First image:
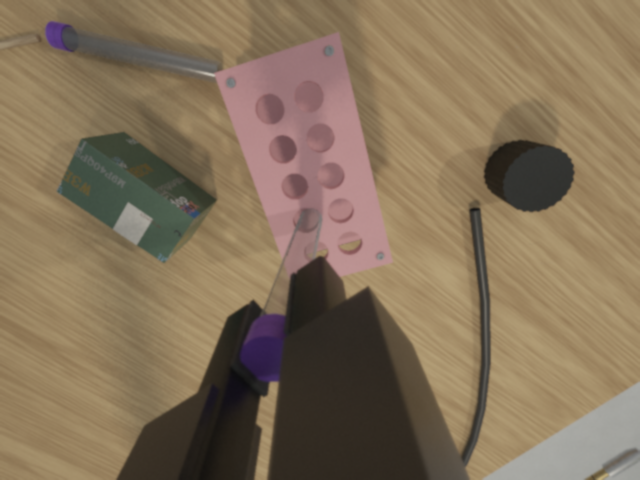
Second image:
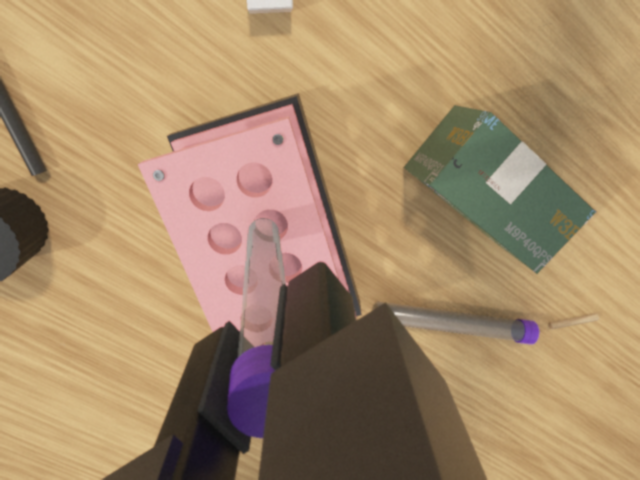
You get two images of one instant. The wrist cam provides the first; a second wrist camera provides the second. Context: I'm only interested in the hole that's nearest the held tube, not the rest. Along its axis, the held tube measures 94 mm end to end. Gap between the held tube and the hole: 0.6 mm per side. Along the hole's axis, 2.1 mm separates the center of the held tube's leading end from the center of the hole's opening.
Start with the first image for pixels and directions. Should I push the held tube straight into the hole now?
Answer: Not yet. Swing the held tube's rear end 5 degrees right and 3 degrees toward the camera, pivoting on its tip. Shift the held tube 2.5 mm left and 1.8 mm away from the camera. Then slide it straight in.
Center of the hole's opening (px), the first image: [305, 220]
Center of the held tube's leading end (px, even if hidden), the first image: [311, 218]
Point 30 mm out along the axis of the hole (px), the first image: [304, 243]
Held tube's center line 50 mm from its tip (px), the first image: [296, 268]
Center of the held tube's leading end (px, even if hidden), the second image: [263, 232]
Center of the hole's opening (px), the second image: [270, 225]
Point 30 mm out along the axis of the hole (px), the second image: [263, 259]
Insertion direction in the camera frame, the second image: [-0.03, -0.37, 0.93]
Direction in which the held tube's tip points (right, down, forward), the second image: [-0.12, -0.33, 0.94]
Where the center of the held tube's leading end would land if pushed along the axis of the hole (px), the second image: [263, 230]
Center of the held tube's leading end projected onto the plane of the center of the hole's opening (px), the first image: [311, 217]
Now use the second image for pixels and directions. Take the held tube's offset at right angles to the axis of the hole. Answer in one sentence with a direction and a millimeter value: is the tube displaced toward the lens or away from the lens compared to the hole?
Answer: It is displaced 2.3 mm away from the lens.
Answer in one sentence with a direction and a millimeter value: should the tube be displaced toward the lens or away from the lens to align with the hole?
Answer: It should be displaced 2.3 mm toward the lens.
